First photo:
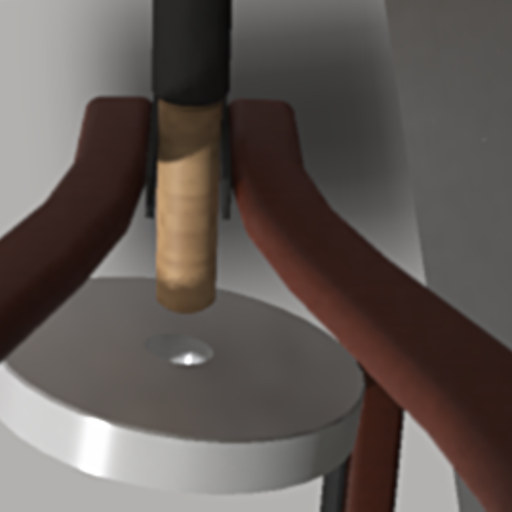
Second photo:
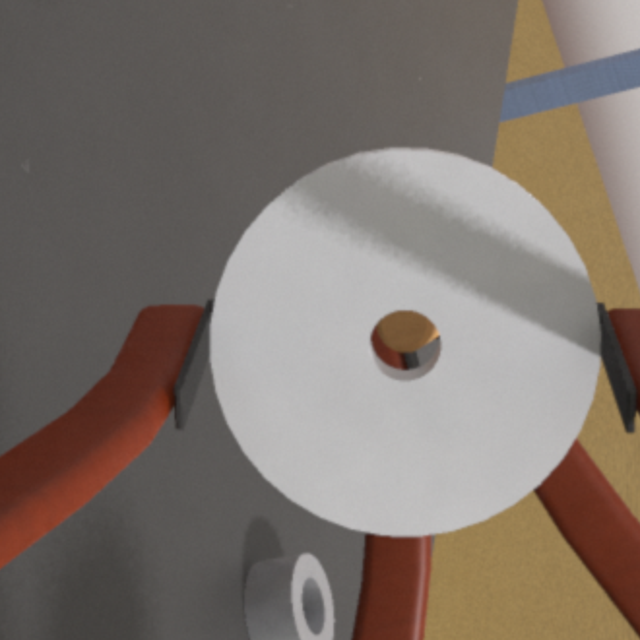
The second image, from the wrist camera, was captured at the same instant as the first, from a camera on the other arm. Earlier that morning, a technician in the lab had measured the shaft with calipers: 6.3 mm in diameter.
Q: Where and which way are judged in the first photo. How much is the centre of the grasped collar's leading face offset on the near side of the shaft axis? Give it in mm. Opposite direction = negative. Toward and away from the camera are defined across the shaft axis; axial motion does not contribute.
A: +1.0

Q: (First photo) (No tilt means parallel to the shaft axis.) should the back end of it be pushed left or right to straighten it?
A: right

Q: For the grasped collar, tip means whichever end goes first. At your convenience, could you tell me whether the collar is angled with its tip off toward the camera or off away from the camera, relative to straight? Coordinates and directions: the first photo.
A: Away
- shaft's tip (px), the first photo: (185, 302)
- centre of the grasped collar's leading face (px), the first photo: (178, 348)
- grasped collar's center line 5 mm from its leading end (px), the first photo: (171, 392)
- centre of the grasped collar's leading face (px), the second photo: (405, 335)
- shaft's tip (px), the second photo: (404, 324)
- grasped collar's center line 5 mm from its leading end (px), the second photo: (405, 344)
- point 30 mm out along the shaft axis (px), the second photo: (350, 353)
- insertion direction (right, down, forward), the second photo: [0.17, 0.00, 0.99]
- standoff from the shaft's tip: 4.9 mm
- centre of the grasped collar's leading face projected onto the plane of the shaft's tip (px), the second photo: (412, 331)
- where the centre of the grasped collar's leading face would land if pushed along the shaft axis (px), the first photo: (179, 306)

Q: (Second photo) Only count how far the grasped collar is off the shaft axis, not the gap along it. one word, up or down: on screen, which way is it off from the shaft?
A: down

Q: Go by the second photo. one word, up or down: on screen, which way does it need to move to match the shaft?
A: up
